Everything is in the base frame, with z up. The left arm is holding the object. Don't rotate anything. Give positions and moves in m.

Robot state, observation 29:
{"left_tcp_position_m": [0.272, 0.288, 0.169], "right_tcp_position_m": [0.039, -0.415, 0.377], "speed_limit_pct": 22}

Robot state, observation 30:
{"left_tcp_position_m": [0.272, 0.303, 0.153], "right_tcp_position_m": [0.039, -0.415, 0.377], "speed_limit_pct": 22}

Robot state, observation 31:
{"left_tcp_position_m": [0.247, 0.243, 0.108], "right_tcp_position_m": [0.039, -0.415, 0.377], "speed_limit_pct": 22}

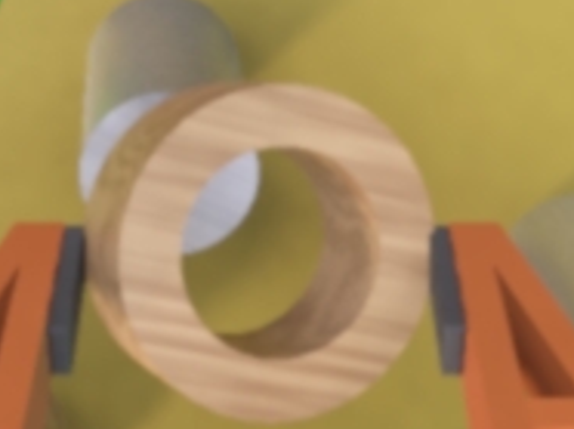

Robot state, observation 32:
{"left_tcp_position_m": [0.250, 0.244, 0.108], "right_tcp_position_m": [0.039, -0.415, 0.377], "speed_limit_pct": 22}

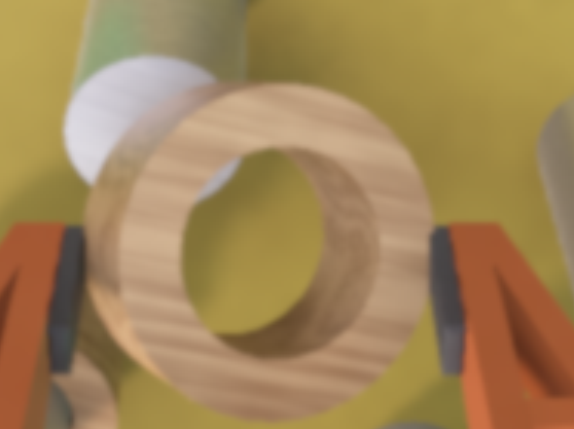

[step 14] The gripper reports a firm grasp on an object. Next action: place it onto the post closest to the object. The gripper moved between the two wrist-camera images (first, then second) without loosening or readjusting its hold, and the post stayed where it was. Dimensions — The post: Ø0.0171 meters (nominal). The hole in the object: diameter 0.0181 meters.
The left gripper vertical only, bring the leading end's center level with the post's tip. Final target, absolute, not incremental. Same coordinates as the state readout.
[0.250, 0.244, 0.100]

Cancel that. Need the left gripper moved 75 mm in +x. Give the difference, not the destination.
[0.075, 0.000, 0.000]
